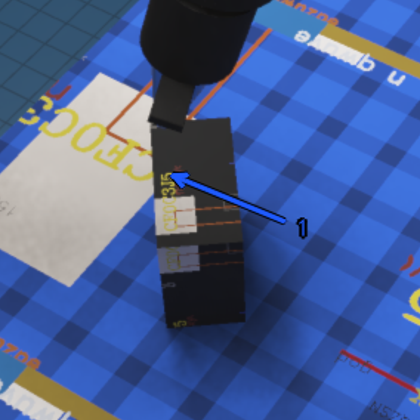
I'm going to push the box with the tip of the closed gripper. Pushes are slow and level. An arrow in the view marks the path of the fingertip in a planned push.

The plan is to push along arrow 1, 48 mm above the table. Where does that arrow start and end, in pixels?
From (283, 221) to (173, 175)

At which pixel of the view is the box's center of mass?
(198, 223)

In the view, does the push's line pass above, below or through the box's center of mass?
Above it

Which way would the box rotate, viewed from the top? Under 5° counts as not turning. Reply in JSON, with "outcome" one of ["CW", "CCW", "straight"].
{"outcome": "CCW"}
